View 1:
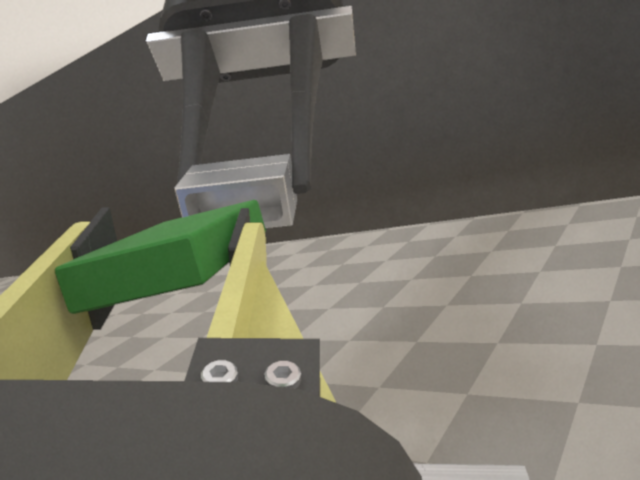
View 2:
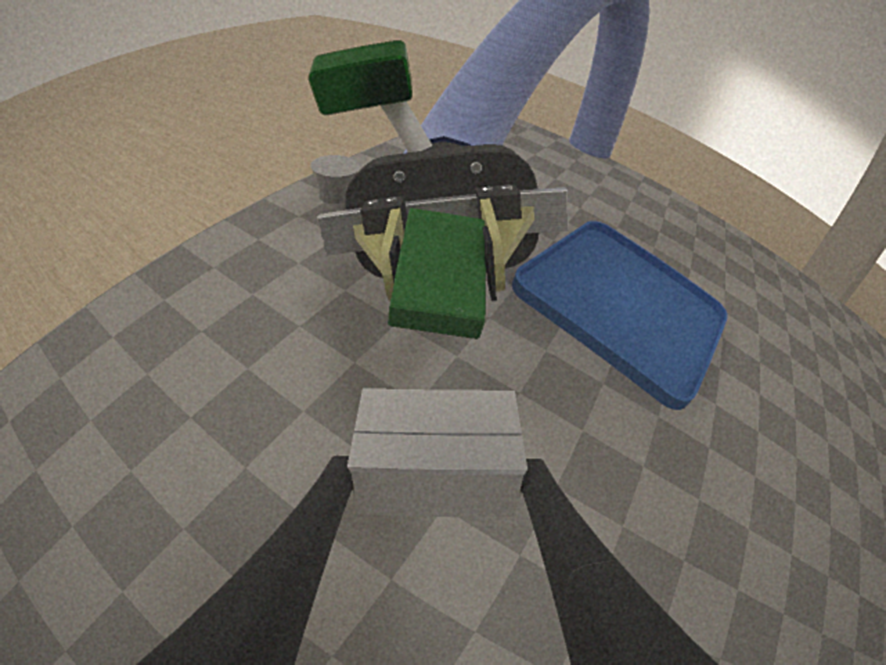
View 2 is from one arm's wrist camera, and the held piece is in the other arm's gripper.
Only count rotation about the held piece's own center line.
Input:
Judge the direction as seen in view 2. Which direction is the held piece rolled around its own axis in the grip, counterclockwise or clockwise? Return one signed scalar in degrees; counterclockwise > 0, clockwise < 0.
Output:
-15
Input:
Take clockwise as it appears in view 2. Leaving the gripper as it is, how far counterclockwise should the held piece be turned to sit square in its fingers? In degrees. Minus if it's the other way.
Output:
+15
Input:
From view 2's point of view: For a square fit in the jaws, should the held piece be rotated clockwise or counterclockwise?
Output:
Counterclockwise
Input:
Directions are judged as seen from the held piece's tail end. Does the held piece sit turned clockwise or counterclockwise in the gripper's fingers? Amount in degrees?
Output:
15 deg counterclockwise
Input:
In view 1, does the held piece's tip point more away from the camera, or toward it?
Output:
Away
